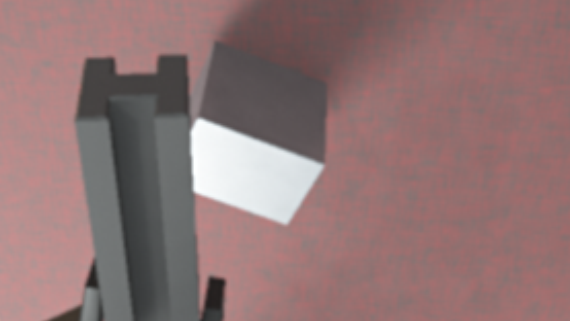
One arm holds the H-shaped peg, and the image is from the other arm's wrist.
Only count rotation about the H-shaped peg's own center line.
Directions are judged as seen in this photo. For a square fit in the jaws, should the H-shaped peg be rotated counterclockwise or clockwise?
clockwise

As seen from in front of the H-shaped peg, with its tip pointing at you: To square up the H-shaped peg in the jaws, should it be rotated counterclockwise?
no

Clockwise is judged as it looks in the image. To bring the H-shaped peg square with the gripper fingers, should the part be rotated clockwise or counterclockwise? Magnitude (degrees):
9° clockwise

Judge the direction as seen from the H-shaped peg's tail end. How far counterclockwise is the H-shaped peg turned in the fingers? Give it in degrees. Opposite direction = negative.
-9
